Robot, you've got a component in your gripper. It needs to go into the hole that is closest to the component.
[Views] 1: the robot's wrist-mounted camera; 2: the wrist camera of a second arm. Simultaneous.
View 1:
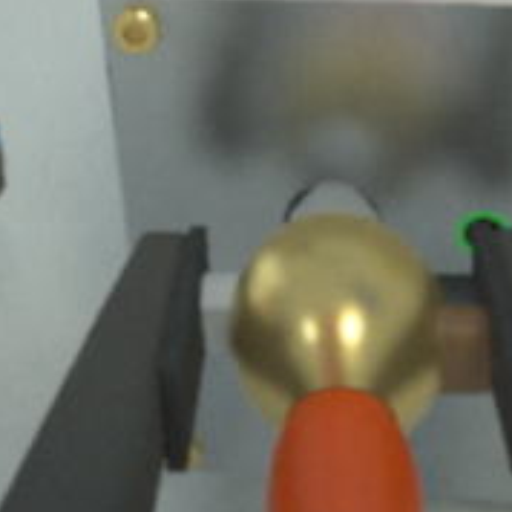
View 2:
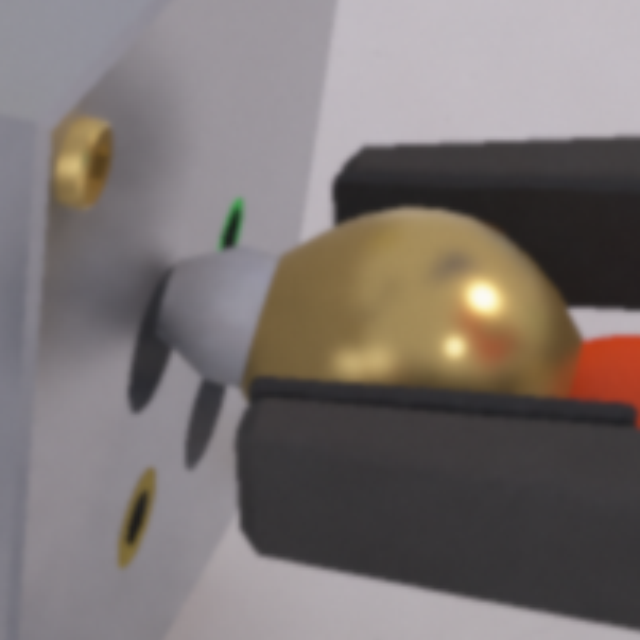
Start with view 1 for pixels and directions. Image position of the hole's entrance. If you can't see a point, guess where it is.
x=332, y=225
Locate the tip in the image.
x=333, y=200
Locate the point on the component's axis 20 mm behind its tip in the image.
x=337, y=319
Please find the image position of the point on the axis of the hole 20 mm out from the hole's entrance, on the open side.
x=320, y=333
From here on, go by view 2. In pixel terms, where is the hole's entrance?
x=156, y=340
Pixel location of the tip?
x=168, y=297
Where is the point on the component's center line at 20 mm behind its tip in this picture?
x=391, y=359
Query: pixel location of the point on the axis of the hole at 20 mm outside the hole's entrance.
x=373, y=398
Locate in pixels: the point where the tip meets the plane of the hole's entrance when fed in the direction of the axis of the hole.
x=162, y=295
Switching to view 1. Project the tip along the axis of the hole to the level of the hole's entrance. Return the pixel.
x=333, y=197
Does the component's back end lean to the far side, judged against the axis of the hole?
Yes
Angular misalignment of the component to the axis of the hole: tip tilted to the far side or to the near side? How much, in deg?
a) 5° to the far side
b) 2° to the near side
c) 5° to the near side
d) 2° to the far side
c
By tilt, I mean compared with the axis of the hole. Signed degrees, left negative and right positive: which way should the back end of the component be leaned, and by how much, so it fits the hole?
-6°
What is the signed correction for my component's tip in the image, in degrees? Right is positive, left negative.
6°
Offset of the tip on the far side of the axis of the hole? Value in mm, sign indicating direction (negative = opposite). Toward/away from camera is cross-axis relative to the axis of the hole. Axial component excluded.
-4.7
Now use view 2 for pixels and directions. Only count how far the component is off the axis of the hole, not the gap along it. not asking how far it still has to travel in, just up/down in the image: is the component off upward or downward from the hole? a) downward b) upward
b
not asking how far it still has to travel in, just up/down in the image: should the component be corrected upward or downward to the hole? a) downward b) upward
a
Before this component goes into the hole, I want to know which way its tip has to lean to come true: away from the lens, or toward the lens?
Away from the lens
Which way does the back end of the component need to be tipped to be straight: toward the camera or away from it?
The back end needs to be tipped toward the camera.
